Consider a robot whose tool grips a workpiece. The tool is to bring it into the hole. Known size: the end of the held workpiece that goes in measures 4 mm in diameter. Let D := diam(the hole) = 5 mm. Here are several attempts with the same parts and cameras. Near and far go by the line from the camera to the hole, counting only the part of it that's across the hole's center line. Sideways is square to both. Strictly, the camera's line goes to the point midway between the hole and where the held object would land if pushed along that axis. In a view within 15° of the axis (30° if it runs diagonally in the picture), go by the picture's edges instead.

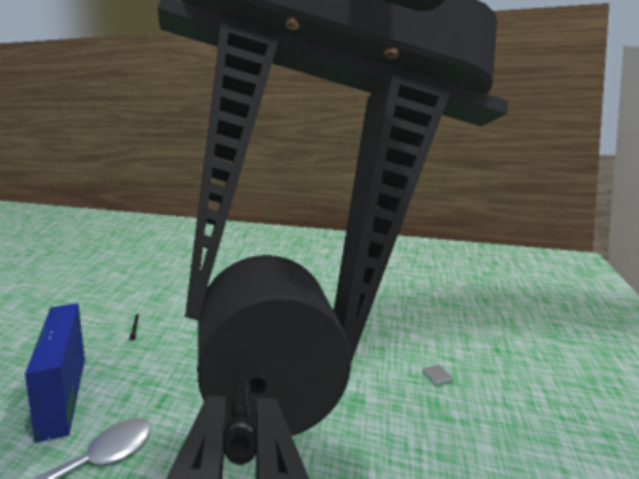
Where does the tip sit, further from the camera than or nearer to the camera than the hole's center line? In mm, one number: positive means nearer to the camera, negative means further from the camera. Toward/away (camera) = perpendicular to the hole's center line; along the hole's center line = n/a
1.9
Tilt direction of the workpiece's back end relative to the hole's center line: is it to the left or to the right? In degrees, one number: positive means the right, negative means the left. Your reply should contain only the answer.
-2
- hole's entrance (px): [256, 387]

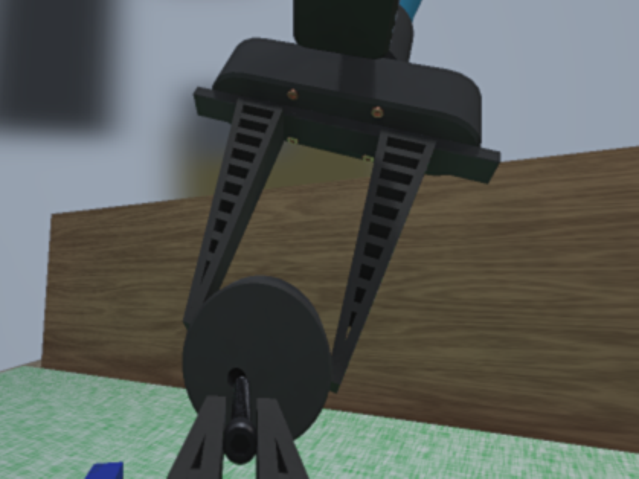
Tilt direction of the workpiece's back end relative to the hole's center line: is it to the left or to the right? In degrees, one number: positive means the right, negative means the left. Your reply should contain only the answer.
6
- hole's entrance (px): [236, 378]

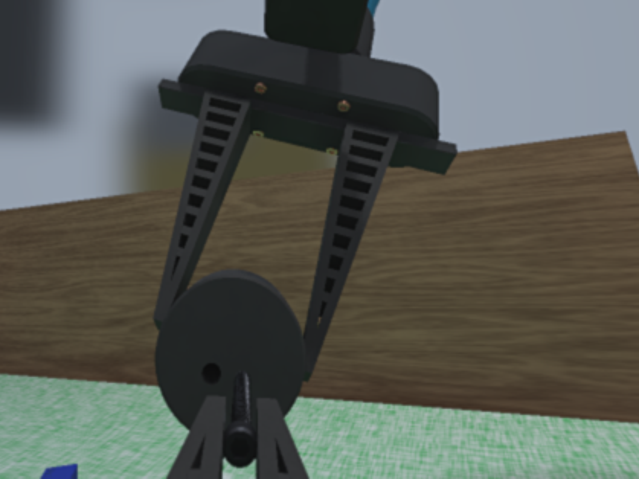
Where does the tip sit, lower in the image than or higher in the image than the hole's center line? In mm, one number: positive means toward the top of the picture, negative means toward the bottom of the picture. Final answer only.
-0.2
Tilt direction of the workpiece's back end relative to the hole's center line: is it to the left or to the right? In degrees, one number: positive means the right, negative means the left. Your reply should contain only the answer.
0
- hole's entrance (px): [211, 373]

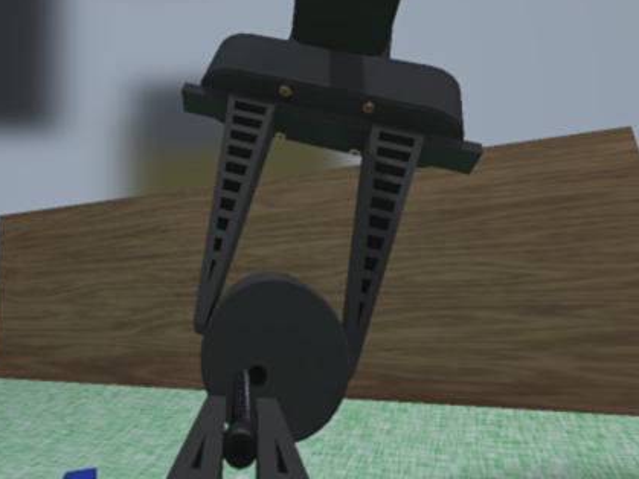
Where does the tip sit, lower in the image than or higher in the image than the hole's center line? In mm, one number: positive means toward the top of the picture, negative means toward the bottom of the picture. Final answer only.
1.2
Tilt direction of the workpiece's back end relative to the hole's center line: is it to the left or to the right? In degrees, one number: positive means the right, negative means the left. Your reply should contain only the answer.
0
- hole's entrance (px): [257, 376]

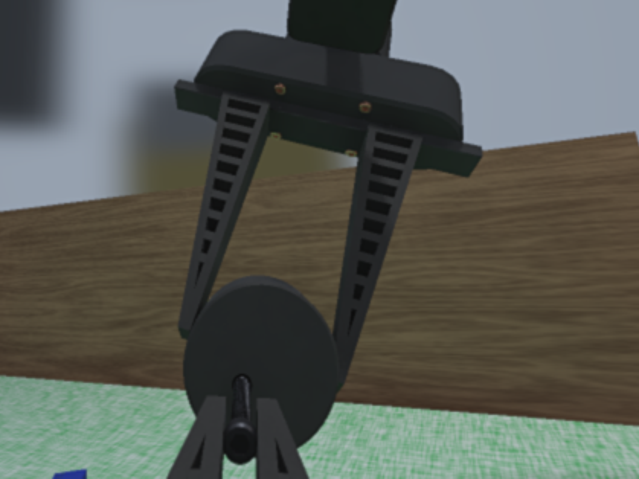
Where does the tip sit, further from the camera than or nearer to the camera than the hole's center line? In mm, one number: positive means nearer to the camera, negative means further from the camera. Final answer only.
0.0
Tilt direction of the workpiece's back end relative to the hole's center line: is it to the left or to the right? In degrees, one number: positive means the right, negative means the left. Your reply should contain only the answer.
0
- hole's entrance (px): [241, 385]

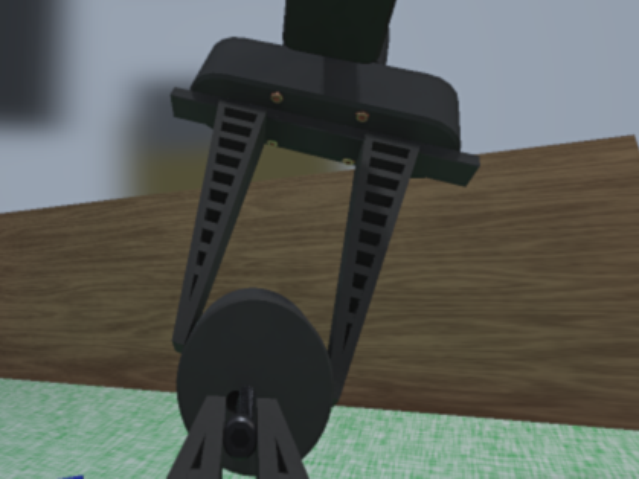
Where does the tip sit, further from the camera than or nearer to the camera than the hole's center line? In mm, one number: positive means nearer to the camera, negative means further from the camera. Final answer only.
1.8
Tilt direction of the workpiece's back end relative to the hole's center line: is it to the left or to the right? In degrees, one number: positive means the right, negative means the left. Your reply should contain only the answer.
-2
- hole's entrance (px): [235, 402]

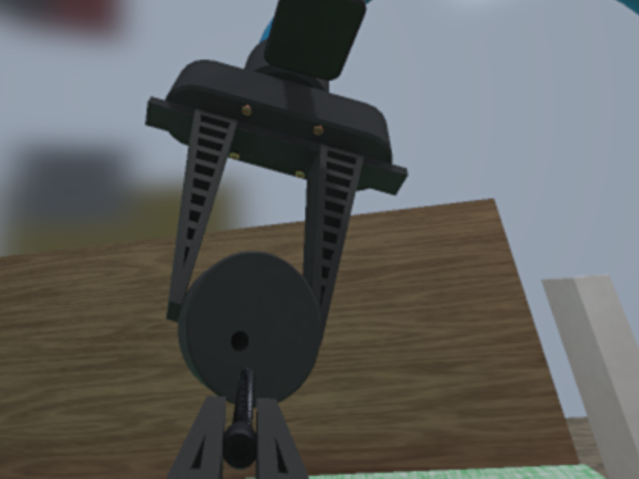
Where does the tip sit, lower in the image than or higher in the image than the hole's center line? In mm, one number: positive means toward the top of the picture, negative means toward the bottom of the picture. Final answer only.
-7.4
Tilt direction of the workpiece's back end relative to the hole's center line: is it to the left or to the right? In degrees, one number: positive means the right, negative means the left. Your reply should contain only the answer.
-16
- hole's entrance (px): [239, 341]

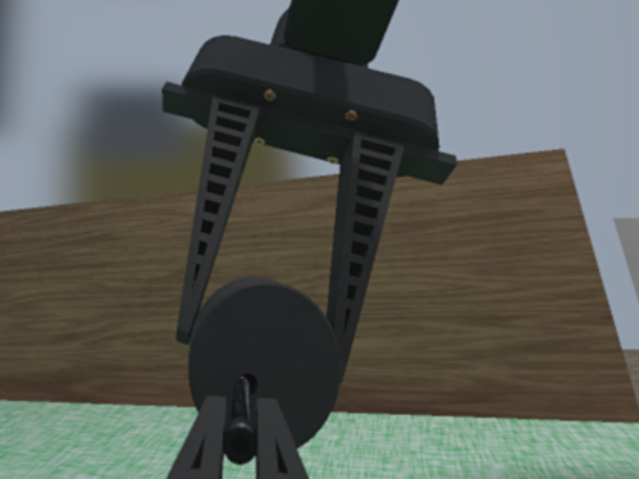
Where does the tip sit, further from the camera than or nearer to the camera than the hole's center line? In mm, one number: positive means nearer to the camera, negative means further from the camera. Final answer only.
0.7
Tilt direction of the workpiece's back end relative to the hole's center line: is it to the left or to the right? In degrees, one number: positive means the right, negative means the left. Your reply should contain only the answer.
-7
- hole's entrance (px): [247, 385]
